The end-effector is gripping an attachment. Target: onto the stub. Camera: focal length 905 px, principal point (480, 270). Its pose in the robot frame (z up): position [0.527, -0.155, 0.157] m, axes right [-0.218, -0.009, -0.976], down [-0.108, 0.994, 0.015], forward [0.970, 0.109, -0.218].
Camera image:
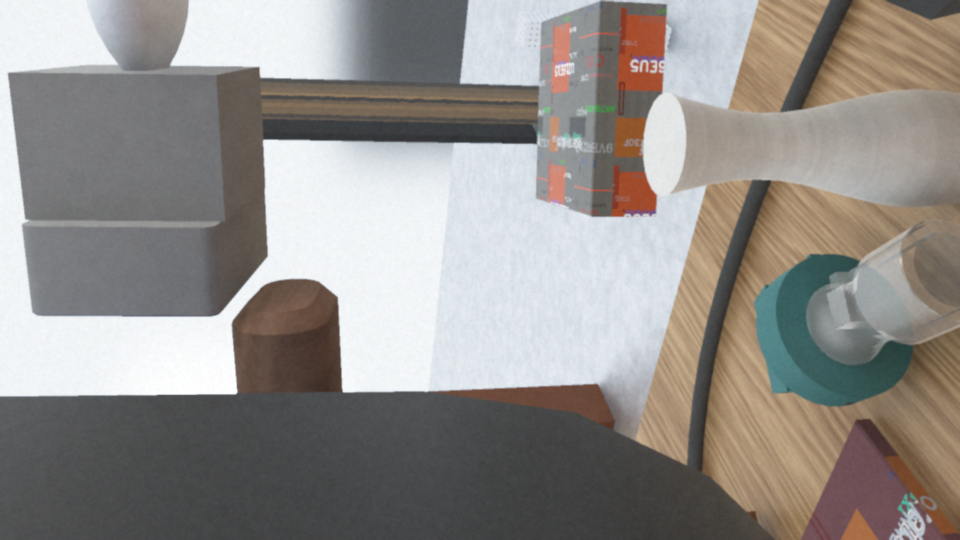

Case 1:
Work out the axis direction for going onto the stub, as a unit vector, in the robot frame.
[0.14, 0.99, -0.05]

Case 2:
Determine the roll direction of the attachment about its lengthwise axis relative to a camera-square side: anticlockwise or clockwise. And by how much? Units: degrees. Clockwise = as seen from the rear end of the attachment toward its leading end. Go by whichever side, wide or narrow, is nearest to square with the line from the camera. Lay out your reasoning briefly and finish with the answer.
Across its leading end, its midline runs from (78, 282) to (247, 283)
Square to the camera, that would run from (72, 289) to (249, 276)
So it's rolled about 18° clockwise
So: 18° clockwise

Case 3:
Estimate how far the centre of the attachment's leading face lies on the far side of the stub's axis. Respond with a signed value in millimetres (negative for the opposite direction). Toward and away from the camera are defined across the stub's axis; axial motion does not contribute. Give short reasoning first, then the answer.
Leading end at (163, 282), stub at (286, 294)
Gap along the axis ≈ 0.4 mm
Pushed straight on, it lands at (163, 285)
Its miss has a component of 18.4 px further from the camera
Scale that way ≈ 2.14 px/mm
Offset = 18.4 / 2.14 = 8.6 mm
So: 8.6

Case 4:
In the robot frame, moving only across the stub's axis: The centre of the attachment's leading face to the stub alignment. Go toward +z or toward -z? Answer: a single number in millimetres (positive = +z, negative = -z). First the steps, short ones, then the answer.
Move to the right ≈ 14.4 mm, along [0.06, -0.06, -1.00]
Move further from the camera ≈ -8.6 mm, along [0.99, -0.14, 0.07]
z: 14.4 × -1.0 + -8.6 × 0.07 = -15.0 mm
So: -15.0

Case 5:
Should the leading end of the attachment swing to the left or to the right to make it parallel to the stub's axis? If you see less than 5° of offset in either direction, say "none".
none

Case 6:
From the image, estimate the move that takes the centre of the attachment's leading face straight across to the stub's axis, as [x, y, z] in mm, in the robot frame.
[-7.6, 0.4, -14.9]

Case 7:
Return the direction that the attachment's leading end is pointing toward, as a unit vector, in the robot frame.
[0.15, 0.99, -0.03]

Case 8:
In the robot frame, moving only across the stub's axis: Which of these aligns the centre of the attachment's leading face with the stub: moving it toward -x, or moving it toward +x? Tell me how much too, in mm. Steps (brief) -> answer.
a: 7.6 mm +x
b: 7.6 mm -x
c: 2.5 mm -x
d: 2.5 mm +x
Move to the right ≈ 14.4 mm, along [0.06, -0.06, -1.00]
Move further from the camera ≈ -8.6 mm, along [0.99, -0.14, 0.07]
x: 14.4 × 0.06 + -8.6 × 0.99 = -7.6 mm
So: b
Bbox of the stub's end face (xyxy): [248, 278, 321, 312]
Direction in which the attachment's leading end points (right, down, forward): [-0.01, 0.97, 0.26]
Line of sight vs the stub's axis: 74°
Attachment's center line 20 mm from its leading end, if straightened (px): (147, 121)
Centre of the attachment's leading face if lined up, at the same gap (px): (286, 291)
